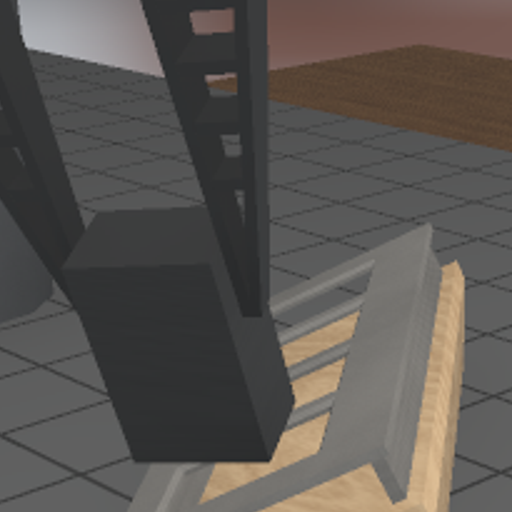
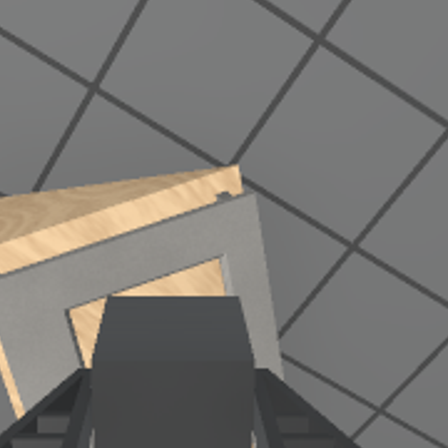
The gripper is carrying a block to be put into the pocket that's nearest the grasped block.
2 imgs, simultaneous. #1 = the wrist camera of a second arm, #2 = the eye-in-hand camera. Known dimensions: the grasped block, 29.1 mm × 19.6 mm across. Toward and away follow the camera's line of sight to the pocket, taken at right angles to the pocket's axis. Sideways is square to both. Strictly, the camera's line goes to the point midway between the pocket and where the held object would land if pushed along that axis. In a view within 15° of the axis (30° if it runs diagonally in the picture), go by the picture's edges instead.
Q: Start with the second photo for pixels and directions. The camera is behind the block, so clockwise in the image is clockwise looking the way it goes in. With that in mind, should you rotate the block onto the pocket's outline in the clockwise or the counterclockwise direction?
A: Rotate it in the counterclockwise direction.

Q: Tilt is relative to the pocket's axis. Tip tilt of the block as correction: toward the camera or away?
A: As correction, the tip should be tilted 20° toward the camera.

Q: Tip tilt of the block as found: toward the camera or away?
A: As found, the tip is tilted 20° away from the camera.

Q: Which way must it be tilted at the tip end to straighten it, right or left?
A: left

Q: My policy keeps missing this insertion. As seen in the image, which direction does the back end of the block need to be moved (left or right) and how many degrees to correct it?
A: Right, 10 degrees

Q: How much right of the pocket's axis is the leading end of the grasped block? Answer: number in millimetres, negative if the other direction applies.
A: +2.1

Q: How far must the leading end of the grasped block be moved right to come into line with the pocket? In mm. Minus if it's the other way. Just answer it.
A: -2.1
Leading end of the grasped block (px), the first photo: [215, 431]
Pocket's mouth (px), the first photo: [244, 460]
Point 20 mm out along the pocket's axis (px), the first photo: [196, 376]
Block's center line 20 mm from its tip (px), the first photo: [189, 350]
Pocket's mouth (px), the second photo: [159, 335]
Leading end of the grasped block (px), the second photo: [173, 339]
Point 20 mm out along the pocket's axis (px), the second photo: [188, 377]
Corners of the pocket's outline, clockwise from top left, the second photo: [70, 312], [221, 259], [239, 356], [98, 408]
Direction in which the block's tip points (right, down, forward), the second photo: [0.00, -0.33, 0.94]
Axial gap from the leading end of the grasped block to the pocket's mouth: 9.0 mm
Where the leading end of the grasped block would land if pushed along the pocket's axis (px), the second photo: [159, 321]
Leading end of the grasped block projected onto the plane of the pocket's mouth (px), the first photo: [237, 468]

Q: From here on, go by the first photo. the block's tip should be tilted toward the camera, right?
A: yes

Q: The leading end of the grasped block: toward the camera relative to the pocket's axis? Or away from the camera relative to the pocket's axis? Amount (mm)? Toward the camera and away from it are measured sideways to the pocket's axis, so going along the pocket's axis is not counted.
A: 3.1 mm toward

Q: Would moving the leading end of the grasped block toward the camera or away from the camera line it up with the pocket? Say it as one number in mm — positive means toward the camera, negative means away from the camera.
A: -3.1
